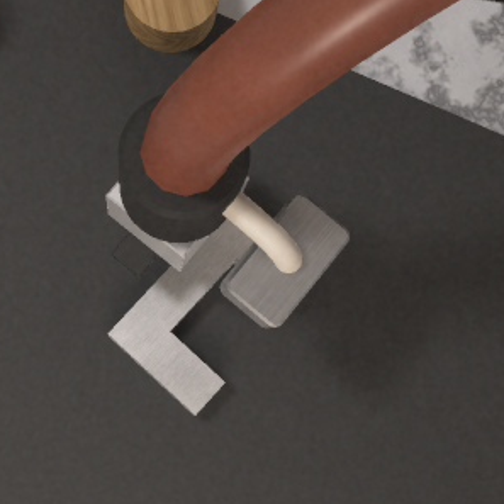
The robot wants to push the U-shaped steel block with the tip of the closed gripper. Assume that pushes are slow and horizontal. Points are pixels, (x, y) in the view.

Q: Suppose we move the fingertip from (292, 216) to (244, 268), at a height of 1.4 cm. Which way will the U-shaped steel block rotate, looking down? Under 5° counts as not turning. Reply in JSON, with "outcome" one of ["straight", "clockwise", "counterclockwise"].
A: {"outcome": "straight"}
